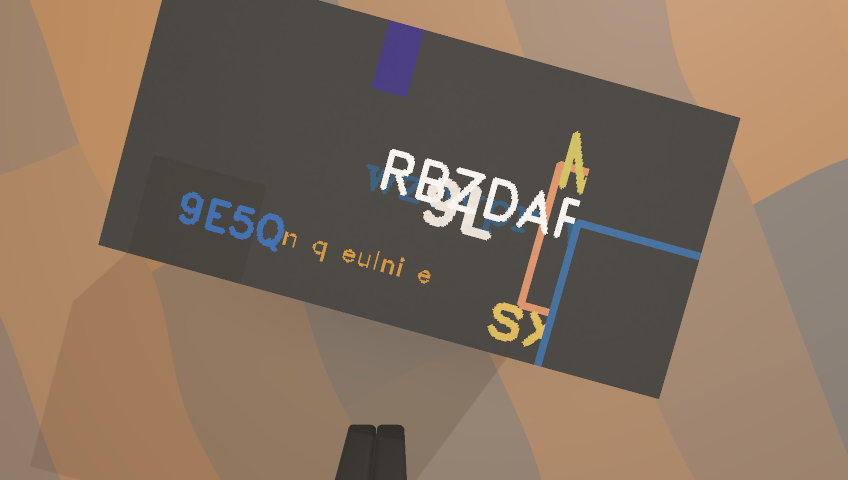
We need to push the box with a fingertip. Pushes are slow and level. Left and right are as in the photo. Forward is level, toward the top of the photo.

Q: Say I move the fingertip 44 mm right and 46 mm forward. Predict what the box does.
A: It slides, and turns counterclockwise by about 30° (seen from above).

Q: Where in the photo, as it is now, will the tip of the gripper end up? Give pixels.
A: [578, 230]
